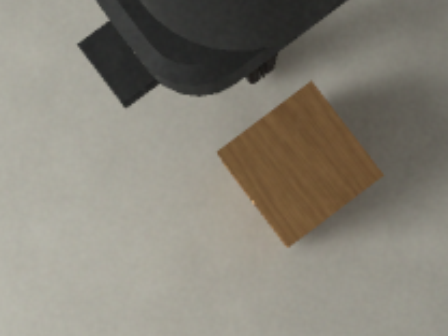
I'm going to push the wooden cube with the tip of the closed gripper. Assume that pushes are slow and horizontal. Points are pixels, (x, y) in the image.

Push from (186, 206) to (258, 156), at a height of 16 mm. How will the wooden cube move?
It slides, and turns clockwise by about 20° (seen from above).
